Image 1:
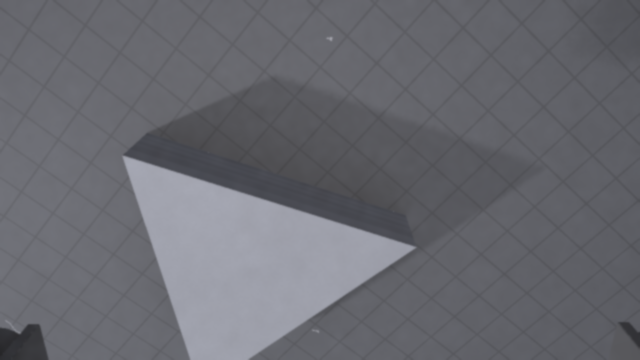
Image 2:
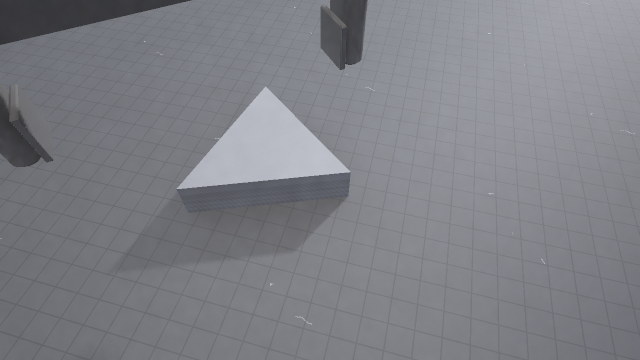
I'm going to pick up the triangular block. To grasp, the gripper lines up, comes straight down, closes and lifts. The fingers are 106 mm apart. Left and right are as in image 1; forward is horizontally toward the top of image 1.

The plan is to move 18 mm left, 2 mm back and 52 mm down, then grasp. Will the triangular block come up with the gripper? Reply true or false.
true
